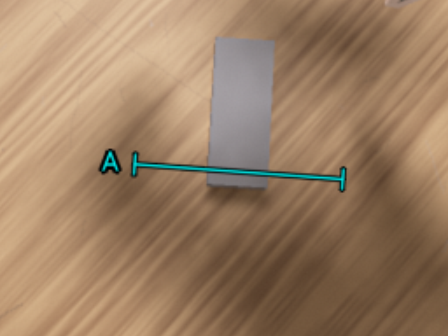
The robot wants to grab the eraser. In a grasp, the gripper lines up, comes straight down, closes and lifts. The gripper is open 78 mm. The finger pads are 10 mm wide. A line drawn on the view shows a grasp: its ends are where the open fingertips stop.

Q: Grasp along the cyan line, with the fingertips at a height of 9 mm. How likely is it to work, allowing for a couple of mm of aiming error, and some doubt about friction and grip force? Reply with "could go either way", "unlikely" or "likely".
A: likely
